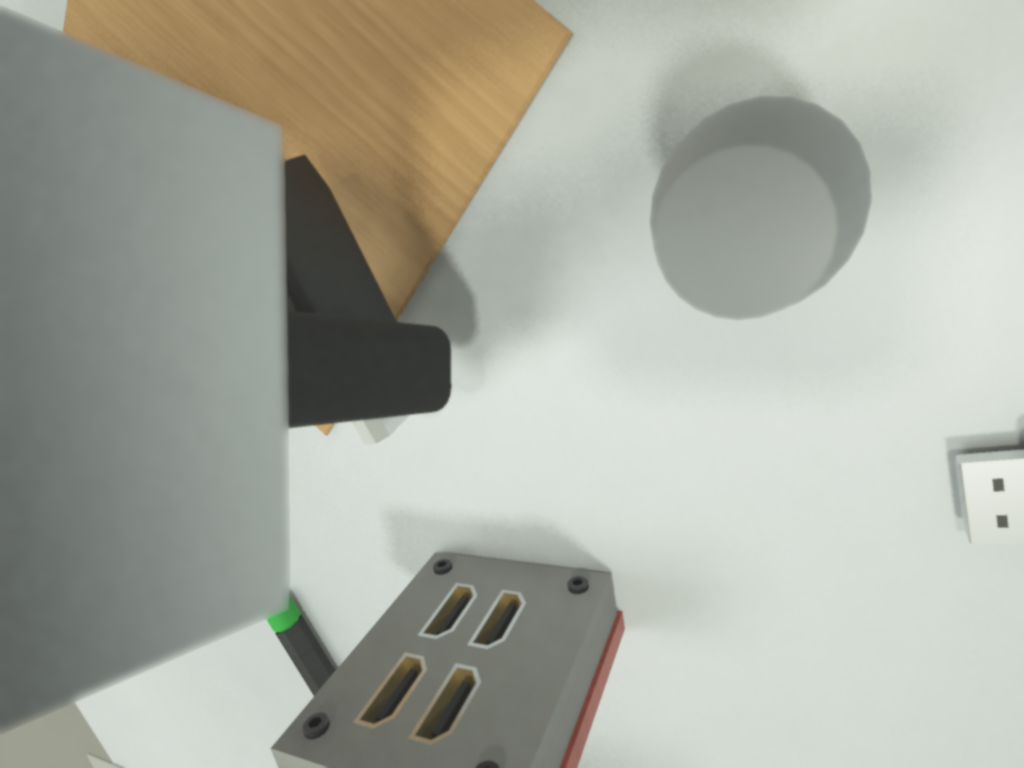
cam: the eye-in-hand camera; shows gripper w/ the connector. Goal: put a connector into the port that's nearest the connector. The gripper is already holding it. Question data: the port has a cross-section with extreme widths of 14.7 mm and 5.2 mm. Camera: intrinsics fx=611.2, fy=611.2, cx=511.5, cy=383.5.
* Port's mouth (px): [451, 610]
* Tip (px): [396, 422]
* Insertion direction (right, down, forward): [0.17, 0.93, 0.33]
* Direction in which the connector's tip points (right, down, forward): [0.38, 0.85, 0.36]
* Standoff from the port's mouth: 44.1 mm
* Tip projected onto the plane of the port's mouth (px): [446, 617]
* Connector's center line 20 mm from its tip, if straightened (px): [369, 316]
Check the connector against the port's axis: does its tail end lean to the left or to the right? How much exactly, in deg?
13° left
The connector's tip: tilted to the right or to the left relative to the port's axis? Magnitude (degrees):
13° right
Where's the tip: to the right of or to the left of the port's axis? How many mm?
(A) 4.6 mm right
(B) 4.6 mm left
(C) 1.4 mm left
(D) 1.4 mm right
C
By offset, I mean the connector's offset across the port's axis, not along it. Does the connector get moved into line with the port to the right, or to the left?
right
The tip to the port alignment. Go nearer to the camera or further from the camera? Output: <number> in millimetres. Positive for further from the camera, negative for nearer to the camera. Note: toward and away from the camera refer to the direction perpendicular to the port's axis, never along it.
1.7
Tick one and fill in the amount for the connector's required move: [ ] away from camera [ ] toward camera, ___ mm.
Away from camera, 1.7 mm
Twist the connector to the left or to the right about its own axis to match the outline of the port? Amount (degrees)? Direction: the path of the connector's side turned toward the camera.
3° right
